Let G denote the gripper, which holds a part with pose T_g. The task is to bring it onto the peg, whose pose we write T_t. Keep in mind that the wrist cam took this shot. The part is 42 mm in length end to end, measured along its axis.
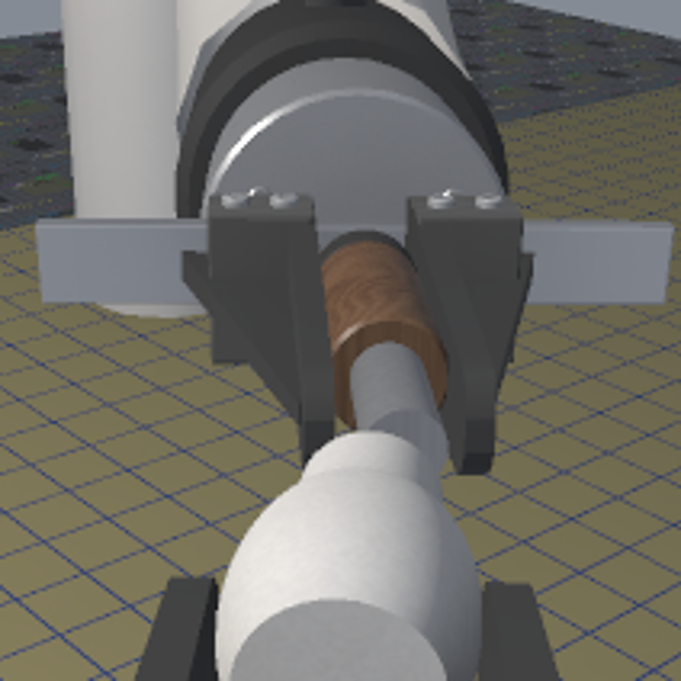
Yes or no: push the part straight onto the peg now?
No. Tilt the part's back end 7.5 degrees to the right, pivoting on its leading end. Move the part 5 mm to the right. Then slide it straight on.

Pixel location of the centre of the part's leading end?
[370, 499]

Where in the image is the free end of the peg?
[405, 450]

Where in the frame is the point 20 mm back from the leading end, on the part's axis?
[357, 580]

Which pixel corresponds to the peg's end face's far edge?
[413, 489]

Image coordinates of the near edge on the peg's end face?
[397, 410]

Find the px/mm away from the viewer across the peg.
7.9

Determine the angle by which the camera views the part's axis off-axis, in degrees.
23.9

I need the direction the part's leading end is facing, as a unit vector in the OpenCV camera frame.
[0.07, -0.48, 0.88]

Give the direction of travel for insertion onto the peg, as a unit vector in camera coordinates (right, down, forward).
[-0.06, -0.47, 0.88]

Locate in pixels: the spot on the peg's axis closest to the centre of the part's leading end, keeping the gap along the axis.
[414, 487]

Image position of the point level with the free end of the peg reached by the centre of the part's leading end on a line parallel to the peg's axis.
[364, 462]

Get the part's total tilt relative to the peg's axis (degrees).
7.7
